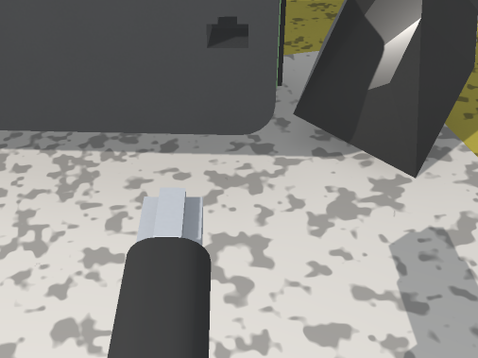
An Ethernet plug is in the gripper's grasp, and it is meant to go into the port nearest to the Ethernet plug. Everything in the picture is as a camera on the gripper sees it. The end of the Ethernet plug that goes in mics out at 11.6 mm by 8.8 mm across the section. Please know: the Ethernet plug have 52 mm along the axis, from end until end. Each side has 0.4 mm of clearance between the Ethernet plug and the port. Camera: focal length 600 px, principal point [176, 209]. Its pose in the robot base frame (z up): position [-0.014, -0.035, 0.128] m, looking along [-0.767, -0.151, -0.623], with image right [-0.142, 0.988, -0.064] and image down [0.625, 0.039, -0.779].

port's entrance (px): [227, 36]
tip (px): [174, 209]
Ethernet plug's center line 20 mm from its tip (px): [166, 279]
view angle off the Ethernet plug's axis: 38.0 degrees
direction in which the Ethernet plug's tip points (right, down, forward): [0.06, -0.61, 0.79]
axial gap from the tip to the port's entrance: 78.5 mm
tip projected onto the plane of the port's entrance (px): [212, 46]
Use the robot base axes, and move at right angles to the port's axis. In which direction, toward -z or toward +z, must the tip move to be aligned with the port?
+z
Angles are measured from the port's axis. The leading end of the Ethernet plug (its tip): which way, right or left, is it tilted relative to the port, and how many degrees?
Left, 4.4°
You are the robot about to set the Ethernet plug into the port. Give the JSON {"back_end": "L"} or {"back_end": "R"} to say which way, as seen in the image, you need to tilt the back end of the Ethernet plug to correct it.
{"back_end": "L"}
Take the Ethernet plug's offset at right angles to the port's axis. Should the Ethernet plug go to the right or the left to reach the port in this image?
The right
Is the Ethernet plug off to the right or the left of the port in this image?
The left
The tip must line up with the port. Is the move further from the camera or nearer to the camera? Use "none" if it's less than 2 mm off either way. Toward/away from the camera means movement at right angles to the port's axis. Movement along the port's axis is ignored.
nearer
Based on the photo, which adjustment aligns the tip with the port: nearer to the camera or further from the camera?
nearer
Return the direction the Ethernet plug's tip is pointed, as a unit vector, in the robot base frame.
[-1.00, -0.08, -0.02]
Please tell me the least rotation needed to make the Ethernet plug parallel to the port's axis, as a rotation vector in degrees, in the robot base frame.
[0, 1, -5]
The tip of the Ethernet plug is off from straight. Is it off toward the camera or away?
away
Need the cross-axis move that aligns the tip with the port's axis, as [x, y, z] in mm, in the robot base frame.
[0.0, 4.7, 3.1]
